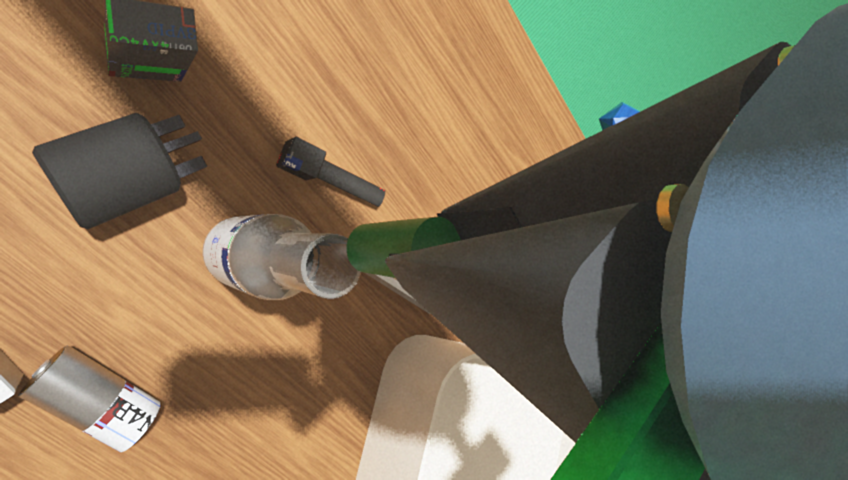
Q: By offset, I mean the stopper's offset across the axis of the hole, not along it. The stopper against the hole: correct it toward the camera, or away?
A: toward the camera
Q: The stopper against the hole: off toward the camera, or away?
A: away
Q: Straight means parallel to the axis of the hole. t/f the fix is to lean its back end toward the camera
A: true
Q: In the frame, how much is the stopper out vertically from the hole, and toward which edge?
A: 7.3 mm, toward the top edge
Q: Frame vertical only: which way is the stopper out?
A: Toward the top
